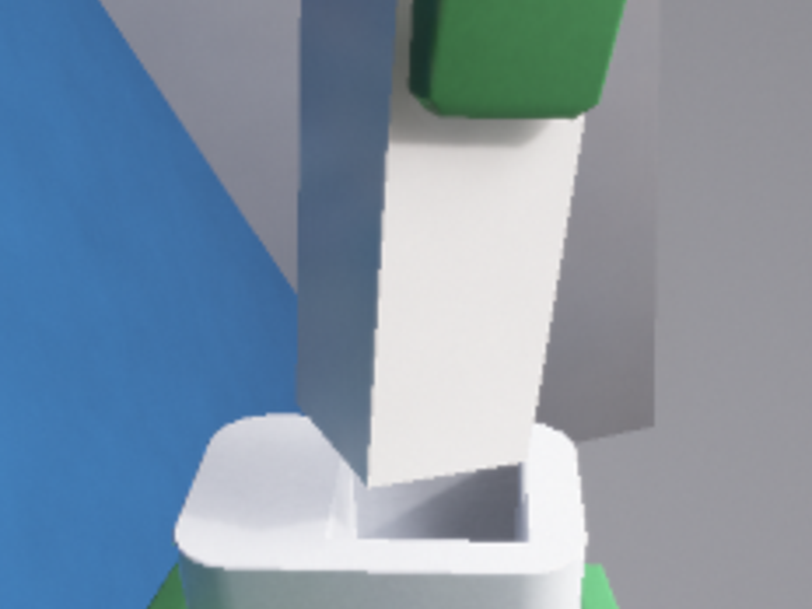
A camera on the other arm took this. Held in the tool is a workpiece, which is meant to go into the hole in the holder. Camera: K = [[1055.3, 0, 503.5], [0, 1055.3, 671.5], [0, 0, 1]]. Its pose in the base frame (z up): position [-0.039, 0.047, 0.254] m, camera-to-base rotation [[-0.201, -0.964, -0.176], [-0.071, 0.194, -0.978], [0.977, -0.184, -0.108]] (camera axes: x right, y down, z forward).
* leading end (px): [410, 432]
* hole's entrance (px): [431, 486]
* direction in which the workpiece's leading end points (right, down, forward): [-0.13, 0.76, 0.63]
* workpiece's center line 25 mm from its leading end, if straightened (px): [403, 171]
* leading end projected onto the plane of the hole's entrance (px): [411, 490]
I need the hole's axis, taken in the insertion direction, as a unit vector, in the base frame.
[-0.83, -0.50, -0.24]
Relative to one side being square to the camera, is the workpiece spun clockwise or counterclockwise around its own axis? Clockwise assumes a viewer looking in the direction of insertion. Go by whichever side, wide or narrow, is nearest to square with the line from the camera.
counterclockwise
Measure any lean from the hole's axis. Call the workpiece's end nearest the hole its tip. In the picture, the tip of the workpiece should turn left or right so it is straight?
right
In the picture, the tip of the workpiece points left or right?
left
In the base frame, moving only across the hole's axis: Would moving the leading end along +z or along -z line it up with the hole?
+z
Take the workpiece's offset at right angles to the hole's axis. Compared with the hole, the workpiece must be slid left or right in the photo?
Right
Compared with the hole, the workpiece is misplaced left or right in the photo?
Left
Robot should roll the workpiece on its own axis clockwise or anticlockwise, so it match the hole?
clockwise
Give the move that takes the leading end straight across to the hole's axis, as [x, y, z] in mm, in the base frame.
[-0.1, -0.9, 2.0]
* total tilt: 6 degrees
